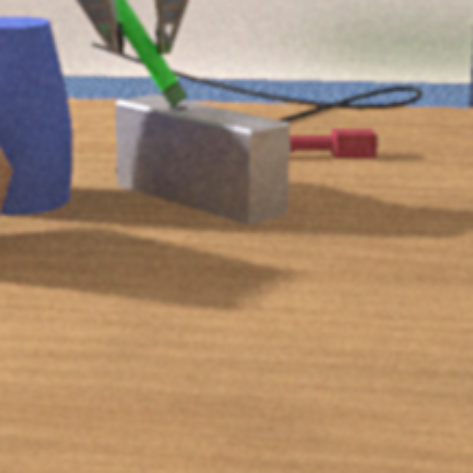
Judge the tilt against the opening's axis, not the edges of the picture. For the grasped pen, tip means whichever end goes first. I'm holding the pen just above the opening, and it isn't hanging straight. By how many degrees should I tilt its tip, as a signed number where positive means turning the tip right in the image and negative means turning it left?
-33°

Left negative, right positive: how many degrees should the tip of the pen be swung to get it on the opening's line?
-33°
